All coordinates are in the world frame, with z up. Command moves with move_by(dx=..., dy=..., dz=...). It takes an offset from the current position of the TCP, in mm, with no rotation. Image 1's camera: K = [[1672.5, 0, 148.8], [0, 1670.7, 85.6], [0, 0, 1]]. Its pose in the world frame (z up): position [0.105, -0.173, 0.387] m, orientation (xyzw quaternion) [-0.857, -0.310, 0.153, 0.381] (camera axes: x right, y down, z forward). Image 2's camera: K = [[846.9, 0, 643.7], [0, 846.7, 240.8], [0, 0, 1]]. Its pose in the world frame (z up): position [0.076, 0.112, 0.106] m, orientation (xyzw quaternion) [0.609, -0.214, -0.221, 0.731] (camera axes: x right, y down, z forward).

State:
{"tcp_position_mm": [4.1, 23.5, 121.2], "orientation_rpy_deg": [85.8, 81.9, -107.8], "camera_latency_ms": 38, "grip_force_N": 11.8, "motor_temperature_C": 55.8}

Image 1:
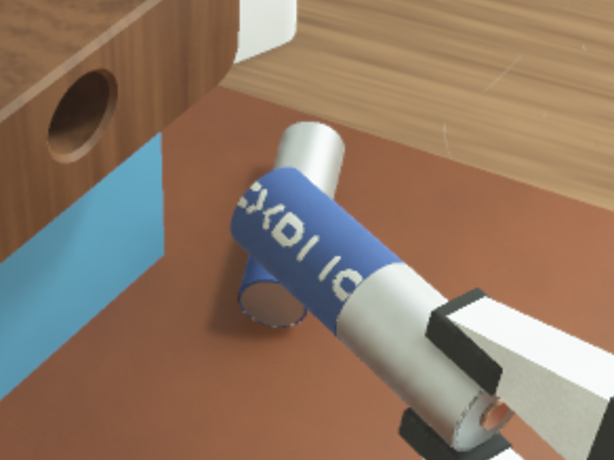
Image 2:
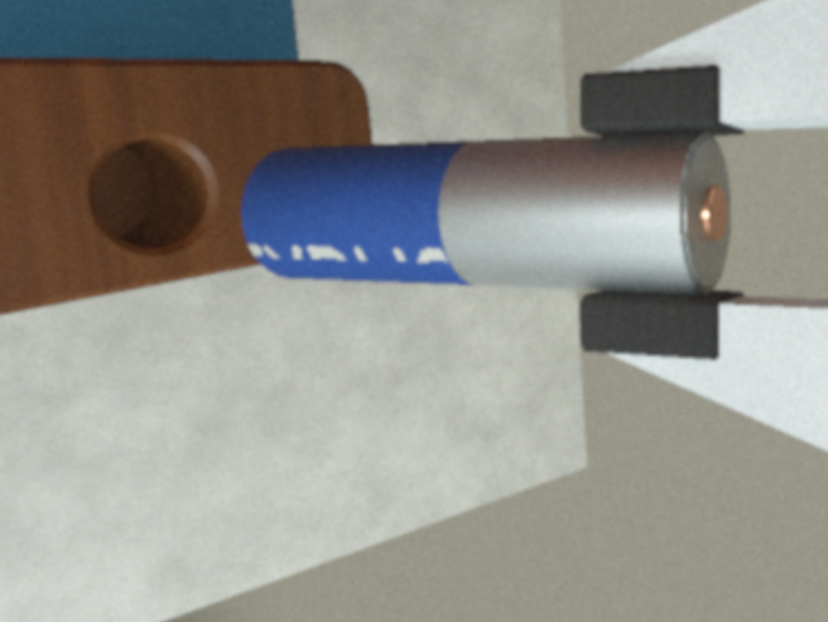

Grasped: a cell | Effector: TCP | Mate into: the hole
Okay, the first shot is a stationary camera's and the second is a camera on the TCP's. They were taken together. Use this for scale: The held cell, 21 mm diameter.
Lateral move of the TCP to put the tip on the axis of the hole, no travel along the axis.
move_by(dx=0.0, dy=-2.9, dz=-1.1)
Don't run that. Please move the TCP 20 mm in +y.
move_by(dx=0.0, dy=20.0, dz=0.0)
